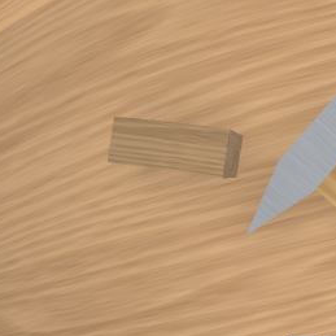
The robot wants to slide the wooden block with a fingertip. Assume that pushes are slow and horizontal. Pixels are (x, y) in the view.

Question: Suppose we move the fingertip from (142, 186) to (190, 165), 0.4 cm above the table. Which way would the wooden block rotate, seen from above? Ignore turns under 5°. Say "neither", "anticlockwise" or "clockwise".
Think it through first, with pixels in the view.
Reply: In the view, it goes mostly right.
The center of mass is at (176, 147). Projected to the push's height, it's at (184, 149).
The push's line passes below the center of mass.
Pushing right, below the center of mass, turns it counterclockwise.
Answer: anticlockwise
